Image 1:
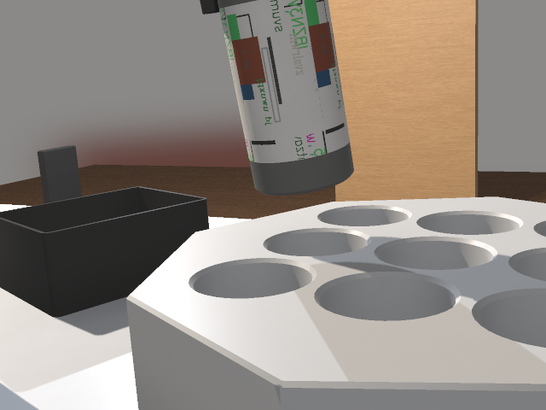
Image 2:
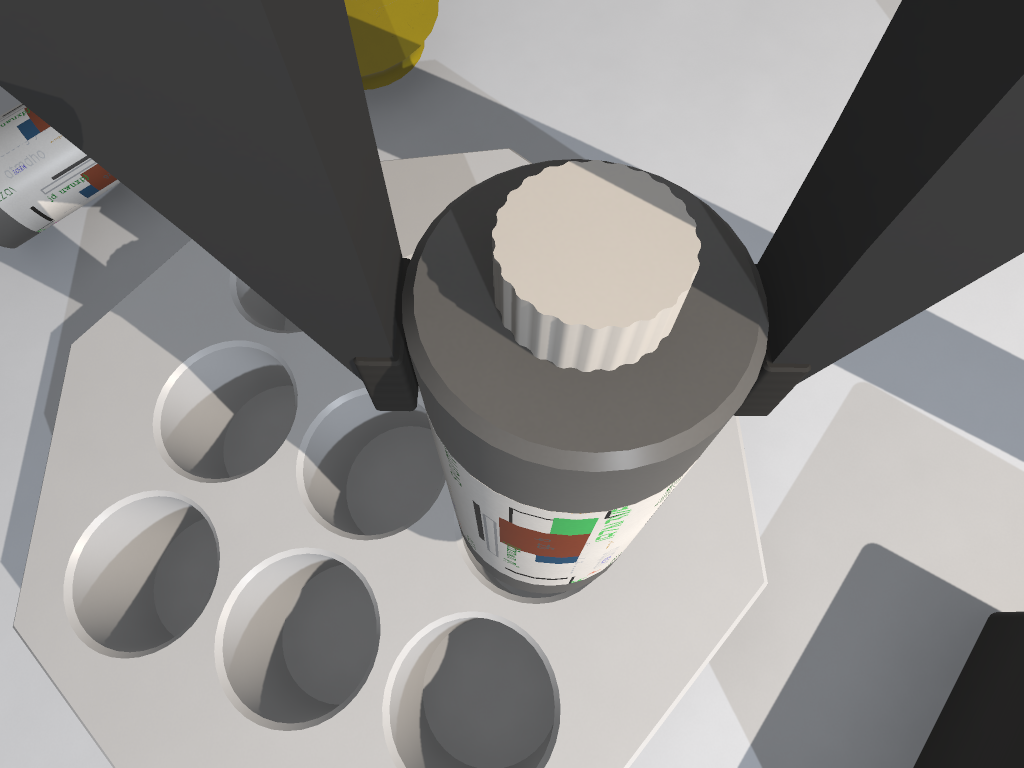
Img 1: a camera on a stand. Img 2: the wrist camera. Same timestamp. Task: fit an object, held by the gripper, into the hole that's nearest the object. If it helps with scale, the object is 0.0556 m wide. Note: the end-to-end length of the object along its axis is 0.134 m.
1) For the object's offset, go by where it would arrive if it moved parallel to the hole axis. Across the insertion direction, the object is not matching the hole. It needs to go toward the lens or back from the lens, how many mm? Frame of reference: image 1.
Toward the lens, 1.4 mm.
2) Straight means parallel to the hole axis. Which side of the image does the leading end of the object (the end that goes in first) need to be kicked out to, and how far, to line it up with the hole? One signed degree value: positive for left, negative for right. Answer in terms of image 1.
7°
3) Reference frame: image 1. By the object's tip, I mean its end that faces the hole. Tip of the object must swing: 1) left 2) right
1
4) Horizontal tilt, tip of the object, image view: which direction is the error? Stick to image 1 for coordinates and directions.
Right
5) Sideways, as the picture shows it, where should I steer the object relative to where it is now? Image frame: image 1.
Further right
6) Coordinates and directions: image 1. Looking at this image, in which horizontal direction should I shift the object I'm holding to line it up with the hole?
To the right.
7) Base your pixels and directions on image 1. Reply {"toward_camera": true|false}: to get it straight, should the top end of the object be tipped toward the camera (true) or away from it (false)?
{"toward_camera": false}
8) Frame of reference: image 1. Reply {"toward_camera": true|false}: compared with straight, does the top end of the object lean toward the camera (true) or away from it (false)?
{"toward_camera": true}
